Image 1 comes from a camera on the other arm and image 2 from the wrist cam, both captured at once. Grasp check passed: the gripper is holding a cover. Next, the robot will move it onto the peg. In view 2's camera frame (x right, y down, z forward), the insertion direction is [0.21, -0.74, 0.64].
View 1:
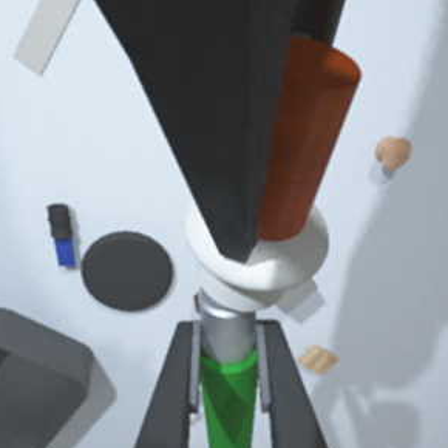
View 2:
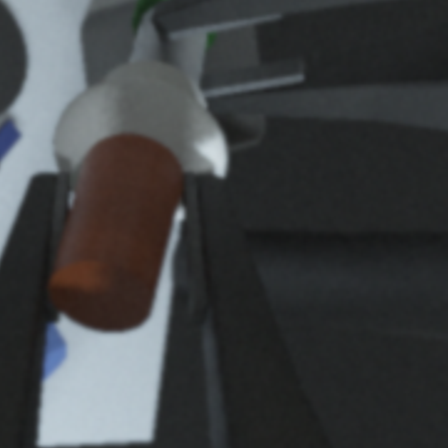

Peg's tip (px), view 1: x=227, y=291
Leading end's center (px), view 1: x=242, y=273
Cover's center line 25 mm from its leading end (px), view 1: x=266, y=201
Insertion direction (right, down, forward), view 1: [0.03, 0.64, 0.77]
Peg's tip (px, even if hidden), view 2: x=158, y=98
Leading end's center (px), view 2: x=149, y=110
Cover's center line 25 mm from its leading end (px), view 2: x=130, y=182
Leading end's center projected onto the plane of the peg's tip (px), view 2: x=155, y=85
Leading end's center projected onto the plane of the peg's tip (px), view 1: x=242, y=293
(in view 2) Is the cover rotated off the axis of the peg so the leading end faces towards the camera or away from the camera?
Away
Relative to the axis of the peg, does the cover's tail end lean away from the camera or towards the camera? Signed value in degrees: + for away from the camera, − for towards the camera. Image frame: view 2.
-12
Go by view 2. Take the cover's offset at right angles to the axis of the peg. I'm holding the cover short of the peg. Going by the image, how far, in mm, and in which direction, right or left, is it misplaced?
1 mm, left
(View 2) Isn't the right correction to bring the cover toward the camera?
No
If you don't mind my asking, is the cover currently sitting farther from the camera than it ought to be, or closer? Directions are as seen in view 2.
closer
